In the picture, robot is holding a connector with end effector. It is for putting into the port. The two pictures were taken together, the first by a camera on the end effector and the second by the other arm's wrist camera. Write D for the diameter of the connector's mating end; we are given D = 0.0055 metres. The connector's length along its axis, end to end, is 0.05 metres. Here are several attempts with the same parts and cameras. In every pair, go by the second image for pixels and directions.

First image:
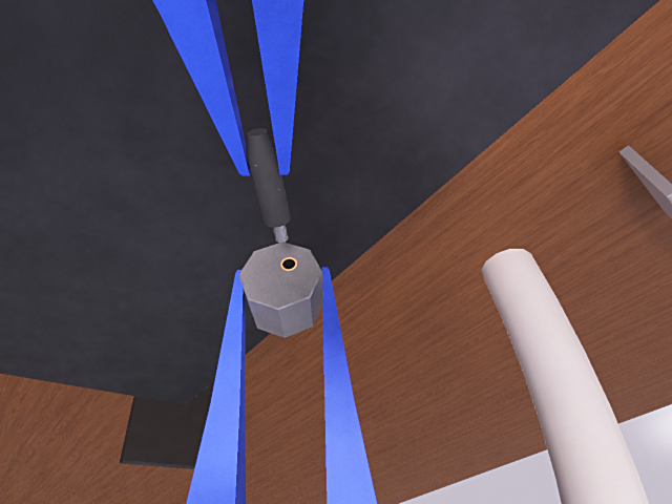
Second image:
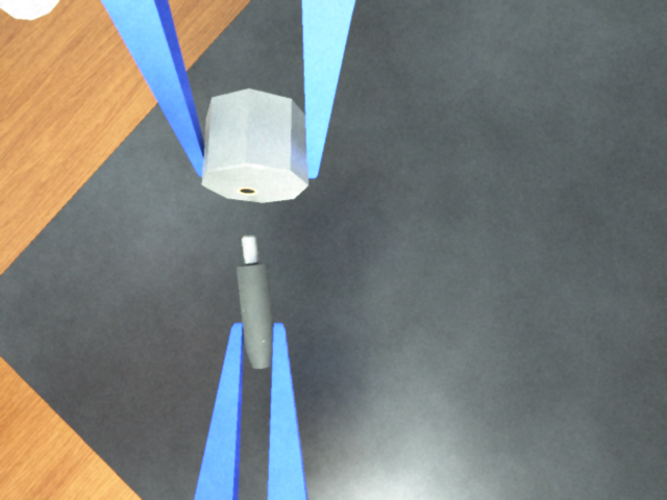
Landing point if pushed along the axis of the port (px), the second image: (250, 191)

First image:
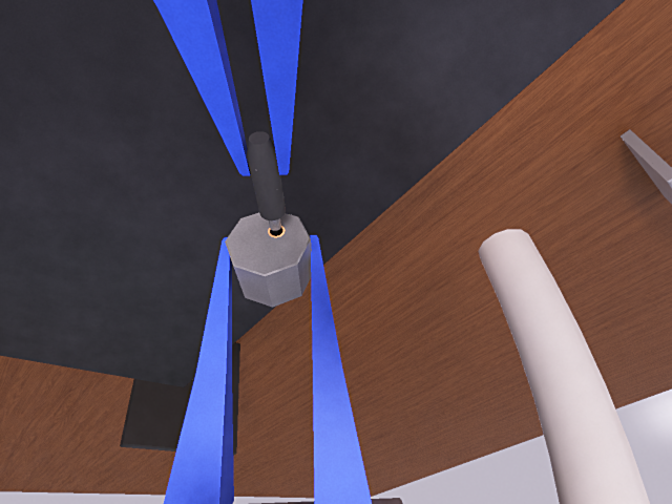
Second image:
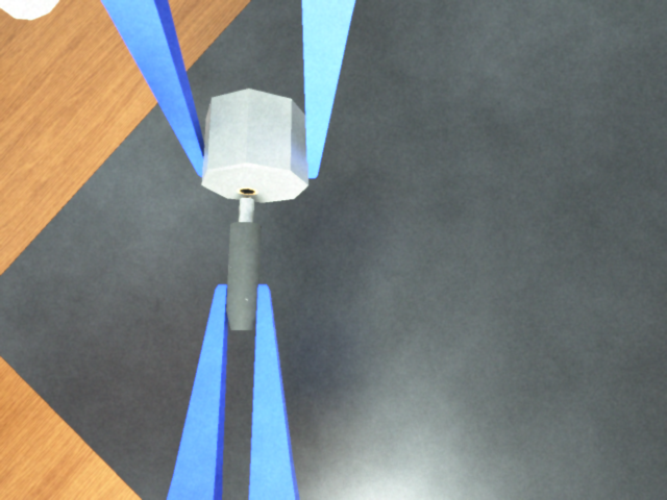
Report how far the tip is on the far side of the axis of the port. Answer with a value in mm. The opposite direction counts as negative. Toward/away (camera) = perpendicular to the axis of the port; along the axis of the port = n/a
0
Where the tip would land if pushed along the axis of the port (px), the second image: (247, 191)

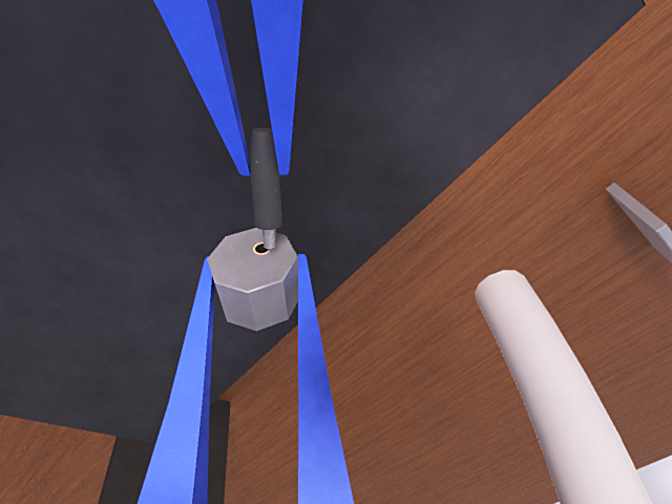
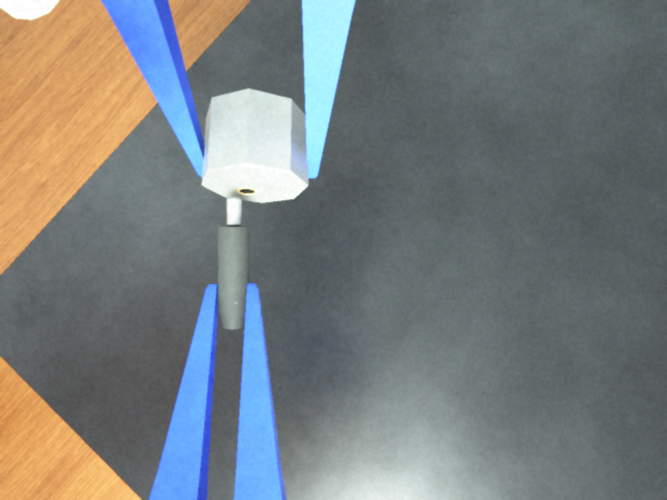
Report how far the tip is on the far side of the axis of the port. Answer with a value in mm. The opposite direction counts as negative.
-2
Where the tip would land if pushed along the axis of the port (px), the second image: (234, 188)

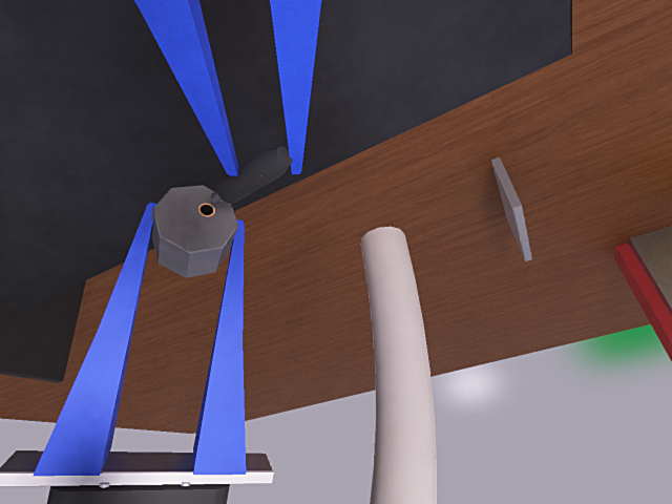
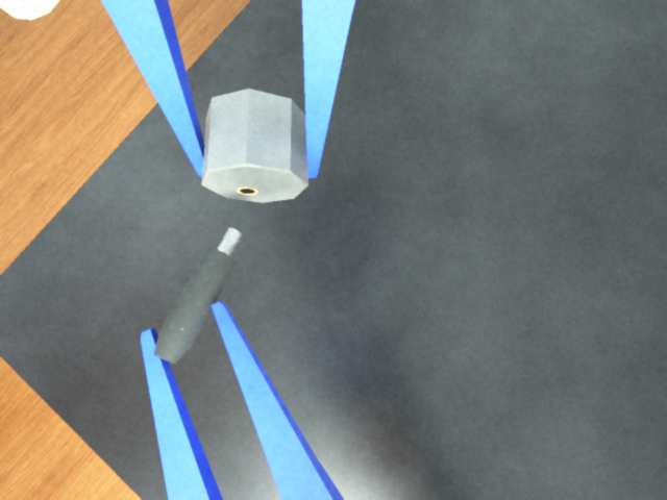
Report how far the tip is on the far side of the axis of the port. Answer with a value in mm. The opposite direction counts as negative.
-4
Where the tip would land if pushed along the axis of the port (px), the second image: (238, 187)

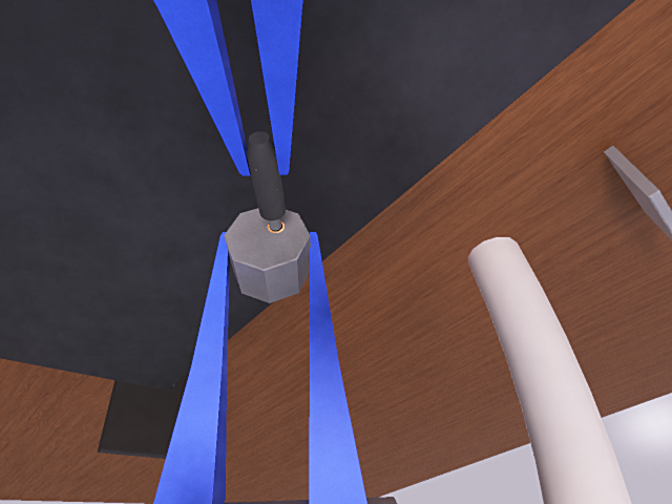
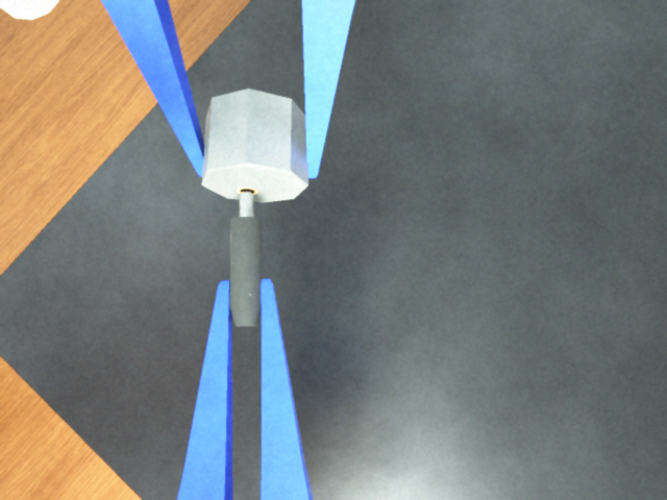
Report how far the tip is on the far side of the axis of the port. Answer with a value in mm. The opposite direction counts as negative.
-2
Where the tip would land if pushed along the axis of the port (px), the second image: (246, 189)
